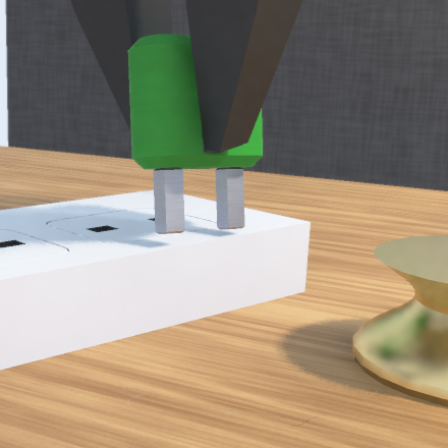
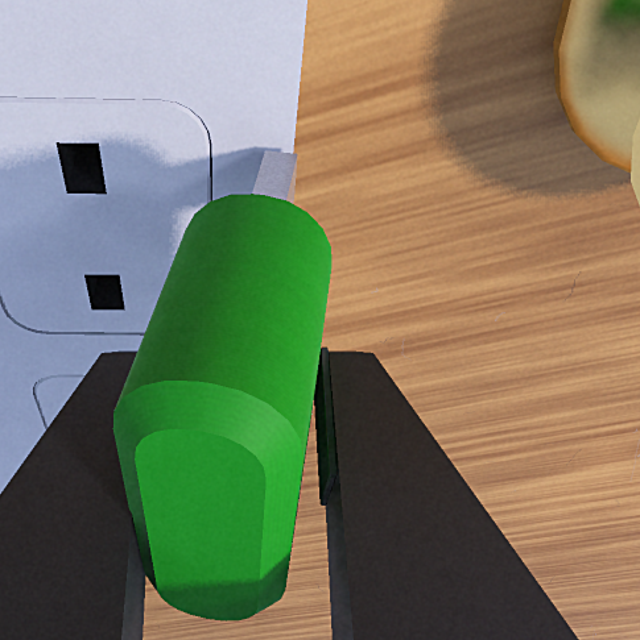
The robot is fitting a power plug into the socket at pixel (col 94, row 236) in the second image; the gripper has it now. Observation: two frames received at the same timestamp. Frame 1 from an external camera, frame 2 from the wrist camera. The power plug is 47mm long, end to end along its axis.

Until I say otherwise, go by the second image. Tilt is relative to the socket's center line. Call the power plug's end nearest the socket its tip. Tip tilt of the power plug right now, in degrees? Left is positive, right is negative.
-11°
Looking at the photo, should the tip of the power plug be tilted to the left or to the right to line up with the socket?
To the left.
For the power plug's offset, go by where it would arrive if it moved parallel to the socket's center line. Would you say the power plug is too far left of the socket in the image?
No
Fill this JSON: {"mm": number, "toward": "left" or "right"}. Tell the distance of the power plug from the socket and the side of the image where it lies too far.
{"mm": 25.1, "toward": "right"}
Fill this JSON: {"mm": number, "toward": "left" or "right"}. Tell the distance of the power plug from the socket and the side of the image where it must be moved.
{"mm": 25.1, "toward": "left"}
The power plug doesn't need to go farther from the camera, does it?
Yes, it does.
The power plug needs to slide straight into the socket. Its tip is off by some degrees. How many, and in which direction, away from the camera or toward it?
3 degrees, away from the camera.
